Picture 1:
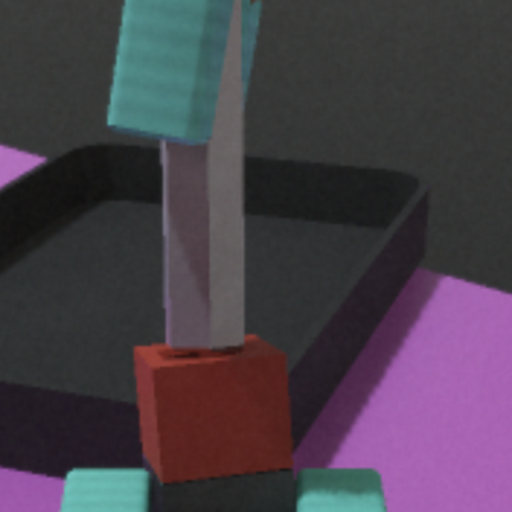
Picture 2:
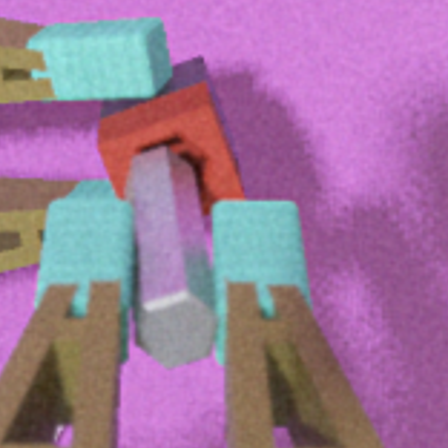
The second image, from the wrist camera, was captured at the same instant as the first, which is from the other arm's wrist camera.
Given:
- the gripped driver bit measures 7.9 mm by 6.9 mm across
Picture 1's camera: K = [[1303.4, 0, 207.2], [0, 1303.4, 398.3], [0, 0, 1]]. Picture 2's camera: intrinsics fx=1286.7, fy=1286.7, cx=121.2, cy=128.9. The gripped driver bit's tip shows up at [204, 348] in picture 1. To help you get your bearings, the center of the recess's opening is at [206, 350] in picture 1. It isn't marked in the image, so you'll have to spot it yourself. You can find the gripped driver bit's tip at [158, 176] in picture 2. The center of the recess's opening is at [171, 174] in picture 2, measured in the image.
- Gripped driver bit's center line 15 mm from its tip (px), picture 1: [202, 184]
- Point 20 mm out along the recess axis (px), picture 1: [188, 133]
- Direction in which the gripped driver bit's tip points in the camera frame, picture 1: [0.02, 0.99, 0.16]
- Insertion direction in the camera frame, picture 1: [0.08, 0.98, 0.19]
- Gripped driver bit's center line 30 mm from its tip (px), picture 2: [174, 302]
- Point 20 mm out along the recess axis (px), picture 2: [173, 240]
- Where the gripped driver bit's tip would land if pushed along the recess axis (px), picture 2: [158, 175]
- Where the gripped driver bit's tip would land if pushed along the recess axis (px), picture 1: [205, 352]

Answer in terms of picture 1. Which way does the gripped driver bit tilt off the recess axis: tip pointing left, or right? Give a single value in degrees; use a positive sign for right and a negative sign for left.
-4

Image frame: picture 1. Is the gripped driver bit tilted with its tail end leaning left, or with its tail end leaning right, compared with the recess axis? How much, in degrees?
Right, 4°

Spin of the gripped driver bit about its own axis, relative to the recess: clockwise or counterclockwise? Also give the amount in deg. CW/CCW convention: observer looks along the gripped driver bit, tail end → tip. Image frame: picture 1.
Clockwise, 2°

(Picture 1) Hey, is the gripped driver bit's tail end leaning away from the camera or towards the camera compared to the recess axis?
Away

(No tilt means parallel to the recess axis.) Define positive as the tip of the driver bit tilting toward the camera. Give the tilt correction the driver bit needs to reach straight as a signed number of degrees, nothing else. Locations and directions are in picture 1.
-2

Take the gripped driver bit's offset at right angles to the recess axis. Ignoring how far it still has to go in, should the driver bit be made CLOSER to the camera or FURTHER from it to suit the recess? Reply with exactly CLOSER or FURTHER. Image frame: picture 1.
FURTHER
